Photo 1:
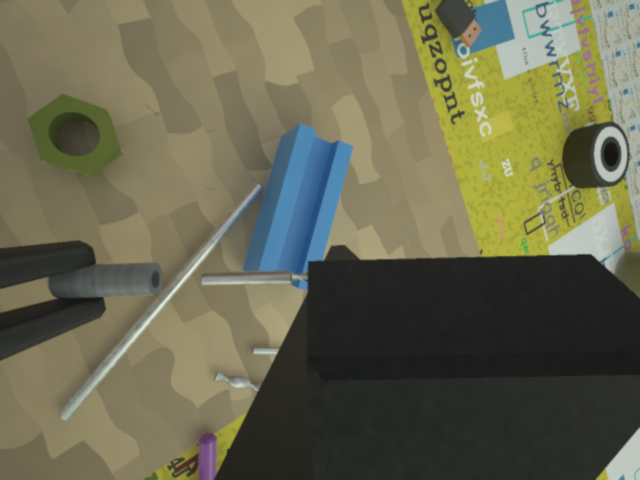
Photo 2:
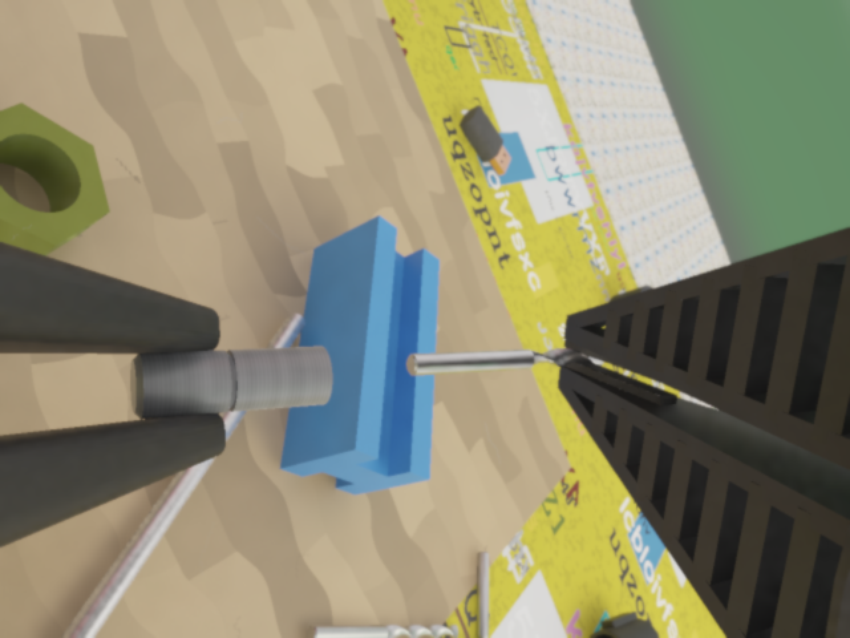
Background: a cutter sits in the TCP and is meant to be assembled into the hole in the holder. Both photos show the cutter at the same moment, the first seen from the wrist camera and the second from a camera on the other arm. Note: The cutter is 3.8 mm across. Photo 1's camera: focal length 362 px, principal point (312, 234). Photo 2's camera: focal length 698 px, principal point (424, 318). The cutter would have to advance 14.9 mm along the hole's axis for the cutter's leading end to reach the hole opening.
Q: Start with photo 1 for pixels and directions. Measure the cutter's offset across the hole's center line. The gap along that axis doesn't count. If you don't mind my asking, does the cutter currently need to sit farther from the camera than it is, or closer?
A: farther
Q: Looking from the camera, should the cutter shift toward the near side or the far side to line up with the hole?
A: Far side
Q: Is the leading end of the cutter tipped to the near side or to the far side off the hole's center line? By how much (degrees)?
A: 0°
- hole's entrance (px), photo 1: (155, 278)
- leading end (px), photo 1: (202, 279)
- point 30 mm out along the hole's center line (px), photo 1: (257, 275)
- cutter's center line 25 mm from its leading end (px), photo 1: (290, 277)
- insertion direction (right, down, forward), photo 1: [-1.00, 0.03, 0.02]
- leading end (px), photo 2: (410, 364)
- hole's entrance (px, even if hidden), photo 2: (322, 375)
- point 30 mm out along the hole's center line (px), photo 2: (474, 366)
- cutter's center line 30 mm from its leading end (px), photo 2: (548, 358)
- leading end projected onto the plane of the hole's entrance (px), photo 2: (329, 369)
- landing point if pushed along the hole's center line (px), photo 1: (150, 280)
